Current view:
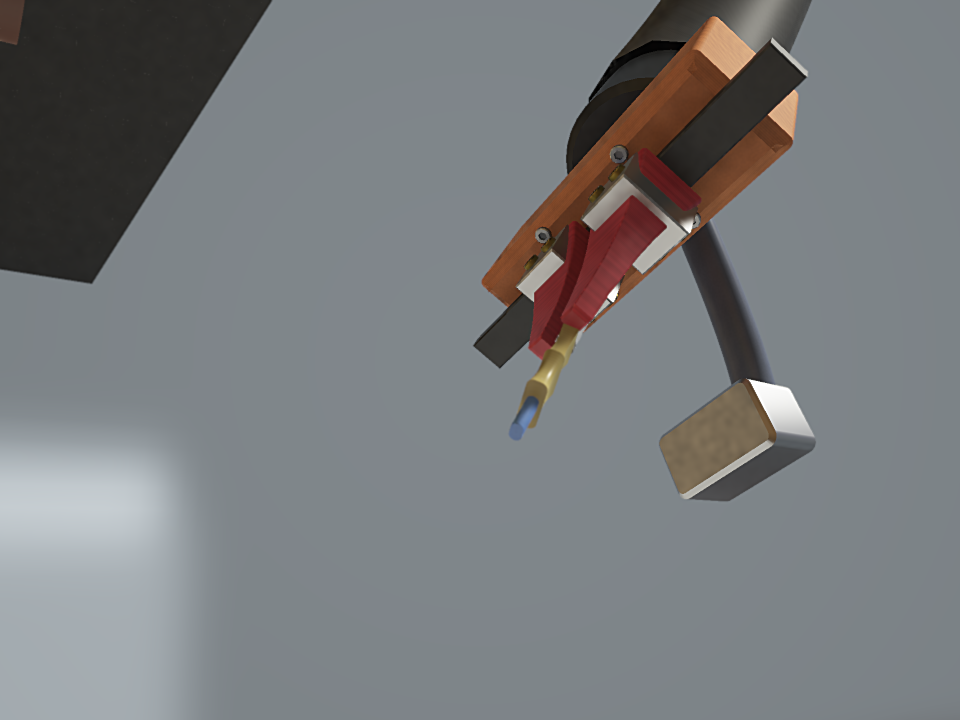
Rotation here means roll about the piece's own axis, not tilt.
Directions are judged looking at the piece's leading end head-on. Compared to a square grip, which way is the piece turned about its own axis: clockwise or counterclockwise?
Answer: counterclockwise
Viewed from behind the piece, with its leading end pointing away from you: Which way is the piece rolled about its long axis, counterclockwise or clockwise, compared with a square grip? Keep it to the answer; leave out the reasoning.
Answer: clockwise
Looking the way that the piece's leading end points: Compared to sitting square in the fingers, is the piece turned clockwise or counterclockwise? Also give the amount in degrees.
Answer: 24° clockwise
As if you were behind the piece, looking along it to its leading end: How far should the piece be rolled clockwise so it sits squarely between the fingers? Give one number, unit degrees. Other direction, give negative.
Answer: -24
